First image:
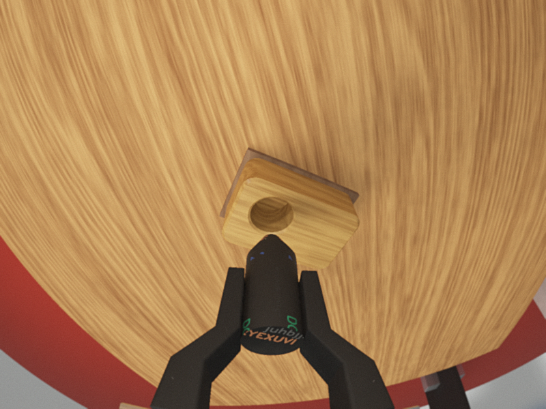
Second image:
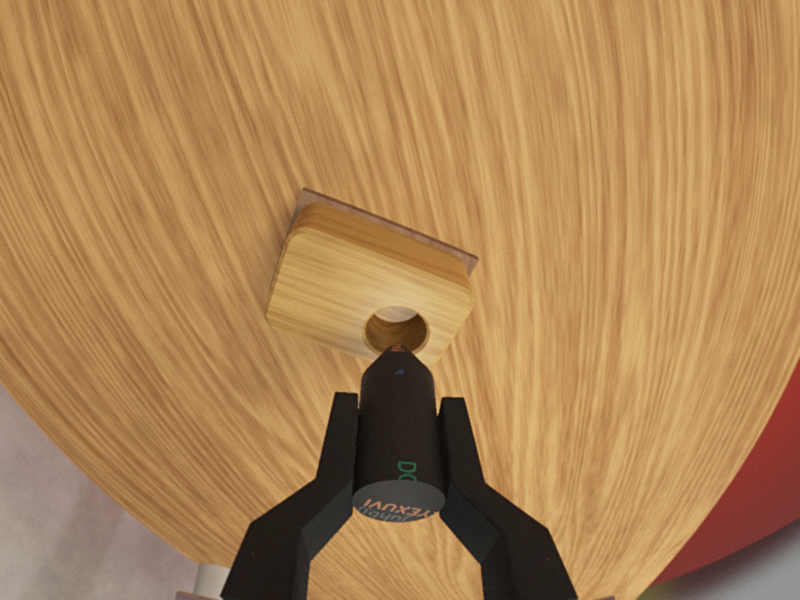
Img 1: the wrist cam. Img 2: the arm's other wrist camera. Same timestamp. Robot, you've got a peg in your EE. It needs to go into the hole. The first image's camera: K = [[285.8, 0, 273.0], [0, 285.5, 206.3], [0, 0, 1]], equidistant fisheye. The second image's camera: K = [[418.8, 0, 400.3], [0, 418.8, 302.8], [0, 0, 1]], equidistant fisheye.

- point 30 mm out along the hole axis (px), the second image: (396, 388)
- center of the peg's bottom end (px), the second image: (397, 354)
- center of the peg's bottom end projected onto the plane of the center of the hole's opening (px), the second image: (397, 326)
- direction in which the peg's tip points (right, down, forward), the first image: [-0.01, -0.57, 0.82]

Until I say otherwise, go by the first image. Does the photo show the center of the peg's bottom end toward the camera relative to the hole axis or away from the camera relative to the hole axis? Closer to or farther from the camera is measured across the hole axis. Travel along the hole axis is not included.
away

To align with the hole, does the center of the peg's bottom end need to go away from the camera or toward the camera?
toward
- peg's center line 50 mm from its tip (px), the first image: (271, 321)
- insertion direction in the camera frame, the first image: [-0.01, -0.57, 0.82]
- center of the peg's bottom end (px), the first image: (271, 240)
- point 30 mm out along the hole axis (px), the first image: (272, 253)
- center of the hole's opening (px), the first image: (271, 216)
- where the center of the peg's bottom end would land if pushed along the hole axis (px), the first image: (271, 221)
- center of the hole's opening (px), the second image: (396, 333)
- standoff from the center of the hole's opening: 17 mm
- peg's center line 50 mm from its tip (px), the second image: (398, 472)

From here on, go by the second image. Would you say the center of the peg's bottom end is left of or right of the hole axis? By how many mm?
0 mm

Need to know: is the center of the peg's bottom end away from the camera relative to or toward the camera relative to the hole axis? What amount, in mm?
toward, 4 mm

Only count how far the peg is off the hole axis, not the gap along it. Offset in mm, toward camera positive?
4 mm
